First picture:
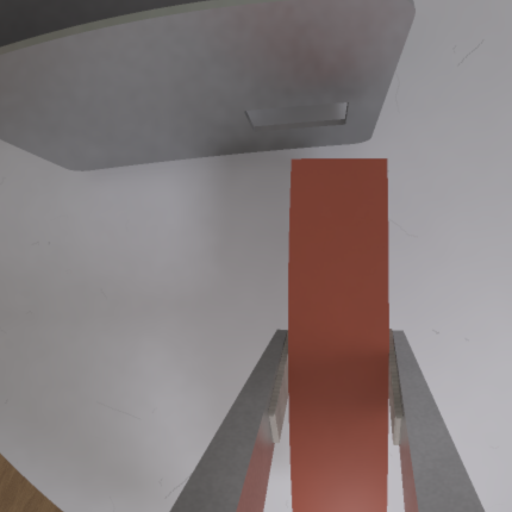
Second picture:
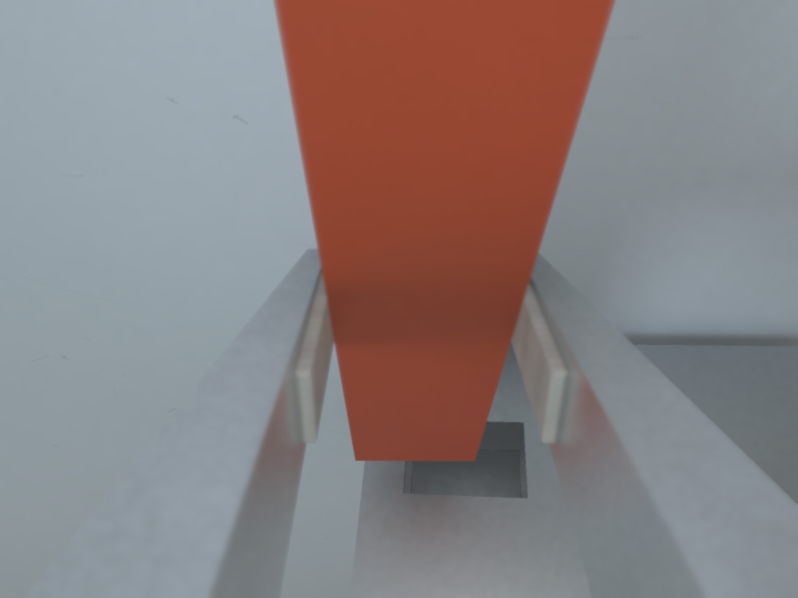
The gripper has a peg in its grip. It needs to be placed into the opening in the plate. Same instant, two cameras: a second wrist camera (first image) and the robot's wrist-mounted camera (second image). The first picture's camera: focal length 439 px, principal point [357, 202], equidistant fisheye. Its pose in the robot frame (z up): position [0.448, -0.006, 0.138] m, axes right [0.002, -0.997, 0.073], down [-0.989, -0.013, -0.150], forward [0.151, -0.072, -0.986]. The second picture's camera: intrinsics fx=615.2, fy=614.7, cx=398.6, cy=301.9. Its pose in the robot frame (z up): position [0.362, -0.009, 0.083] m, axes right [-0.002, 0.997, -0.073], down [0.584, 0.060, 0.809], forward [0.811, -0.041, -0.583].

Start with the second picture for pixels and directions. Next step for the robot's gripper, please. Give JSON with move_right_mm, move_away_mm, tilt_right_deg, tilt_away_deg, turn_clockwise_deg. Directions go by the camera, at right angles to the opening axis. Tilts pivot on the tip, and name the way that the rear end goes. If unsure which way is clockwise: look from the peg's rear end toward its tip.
{"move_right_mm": 9.5, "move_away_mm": -1.8, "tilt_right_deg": -5, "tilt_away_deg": 3, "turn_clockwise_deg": 4}
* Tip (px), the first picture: [340, 166]
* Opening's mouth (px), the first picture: [297, 117]
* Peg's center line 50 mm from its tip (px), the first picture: [339, 371]
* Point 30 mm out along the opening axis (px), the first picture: [306, 236]
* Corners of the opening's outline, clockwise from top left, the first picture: [243, 111], [348, 102], [345, 124], [254, 132]
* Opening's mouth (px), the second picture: [465, 456]
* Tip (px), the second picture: [414, 425]
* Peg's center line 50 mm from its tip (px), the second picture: [422, 274]
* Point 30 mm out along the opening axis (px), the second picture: [463, 389]
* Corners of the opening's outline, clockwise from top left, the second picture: [408, 419], [523, 422], [527, 498], [403, 493]
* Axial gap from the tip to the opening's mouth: 13.4 mm
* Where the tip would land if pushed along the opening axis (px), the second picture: [419, 452]
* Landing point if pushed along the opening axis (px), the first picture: [335, 115]
